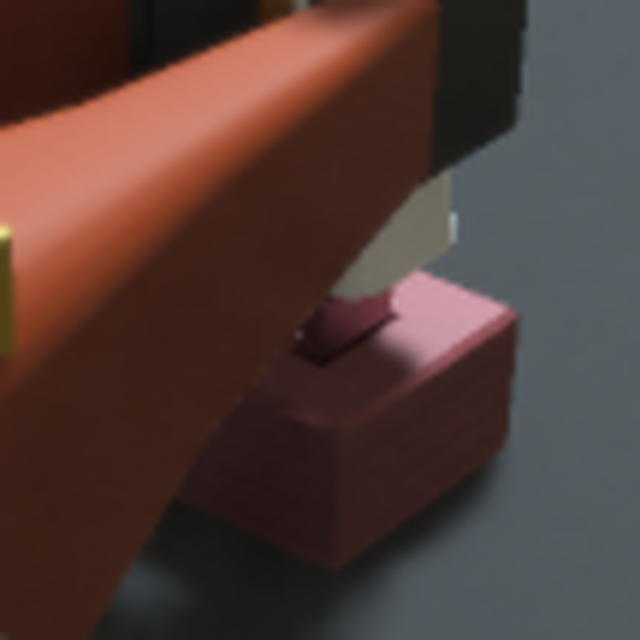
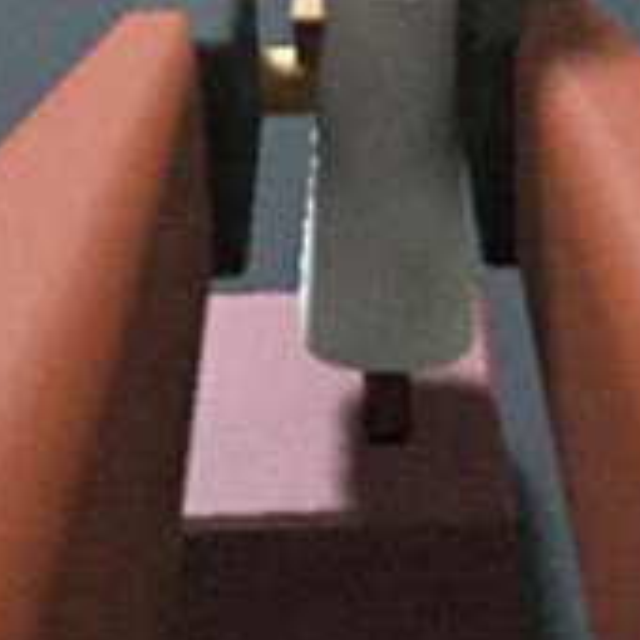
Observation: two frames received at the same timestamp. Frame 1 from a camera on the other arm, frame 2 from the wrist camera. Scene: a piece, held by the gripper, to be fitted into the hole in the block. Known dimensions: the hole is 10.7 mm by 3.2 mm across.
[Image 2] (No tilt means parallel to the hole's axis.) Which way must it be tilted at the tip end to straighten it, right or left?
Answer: right

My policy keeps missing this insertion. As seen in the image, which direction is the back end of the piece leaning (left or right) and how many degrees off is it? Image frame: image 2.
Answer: Right, 2 degrees
